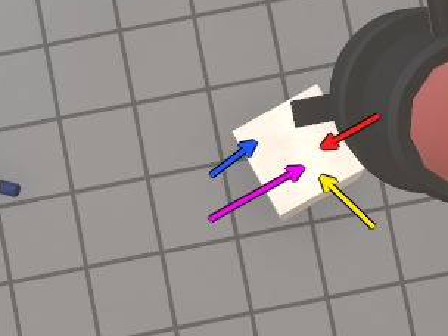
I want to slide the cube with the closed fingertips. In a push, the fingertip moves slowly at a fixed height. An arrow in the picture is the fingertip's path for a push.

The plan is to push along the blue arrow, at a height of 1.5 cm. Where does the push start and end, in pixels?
From (212, 174) to (253, 142)

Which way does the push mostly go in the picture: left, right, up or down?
right

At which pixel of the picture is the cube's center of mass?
(298, 156)

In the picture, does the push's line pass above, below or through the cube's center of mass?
Above it

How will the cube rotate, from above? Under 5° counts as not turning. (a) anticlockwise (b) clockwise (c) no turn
b
